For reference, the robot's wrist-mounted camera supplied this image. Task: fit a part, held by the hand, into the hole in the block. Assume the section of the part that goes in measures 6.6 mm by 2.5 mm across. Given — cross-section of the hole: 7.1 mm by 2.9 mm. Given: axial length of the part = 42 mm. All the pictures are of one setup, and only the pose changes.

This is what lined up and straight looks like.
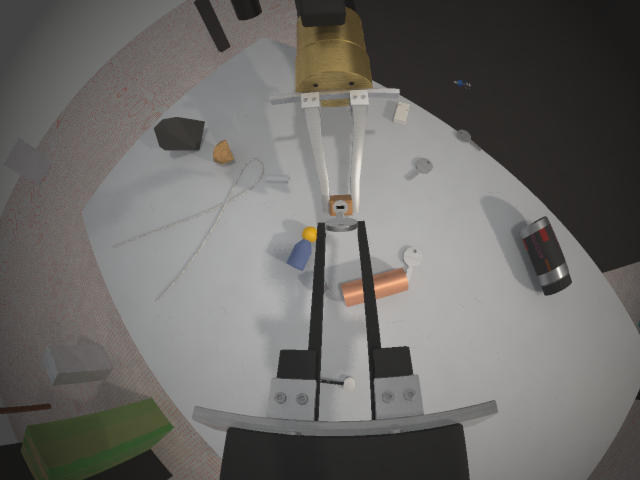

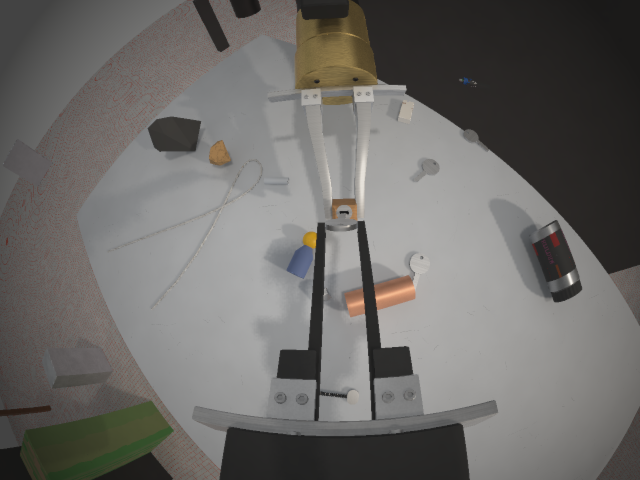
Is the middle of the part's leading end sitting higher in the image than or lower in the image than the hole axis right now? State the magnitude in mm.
Lower, 1.2 mm
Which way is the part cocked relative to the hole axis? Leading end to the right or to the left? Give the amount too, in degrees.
Right, 5°
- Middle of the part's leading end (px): x=344, y=214
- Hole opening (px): x=344, y=212
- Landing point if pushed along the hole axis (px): x=344, y=214
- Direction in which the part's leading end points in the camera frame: [0.16, -0.30, 0.94]

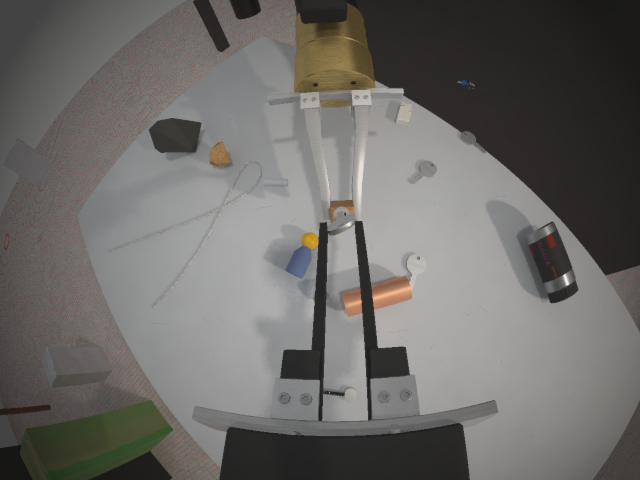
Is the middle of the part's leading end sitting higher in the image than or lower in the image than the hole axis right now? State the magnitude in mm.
Higher, 2.6 mm
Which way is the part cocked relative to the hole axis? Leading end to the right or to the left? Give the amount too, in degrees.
0°
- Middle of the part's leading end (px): x=341, y=212
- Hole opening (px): x=341, y=214
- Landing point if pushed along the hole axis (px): x=341, y=211
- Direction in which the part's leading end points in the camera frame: [0.06, -0.34, 0.94]

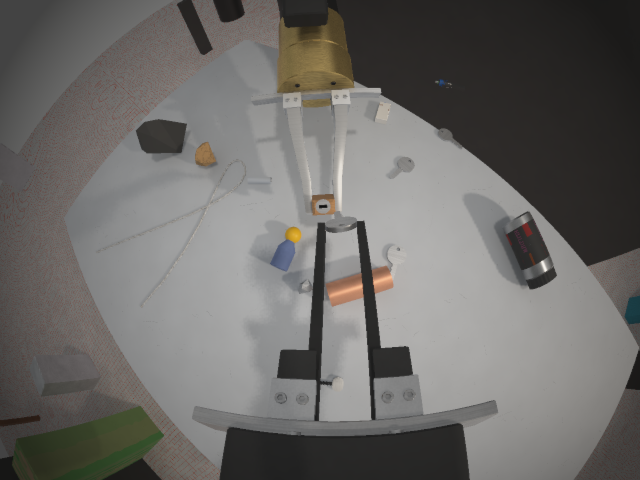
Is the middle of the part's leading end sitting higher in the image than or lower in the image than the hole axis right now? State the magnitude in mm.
Lower, 0.5 mm
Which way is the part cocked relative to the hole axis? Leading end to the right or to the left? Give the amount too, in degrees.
0°
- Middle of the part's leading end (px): x=337, y=212
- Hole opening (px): x=323, y=206
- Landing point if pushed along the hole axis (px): x=336, y=207
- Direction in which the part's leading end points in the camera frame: [-0.01, -0.35, 0.94]
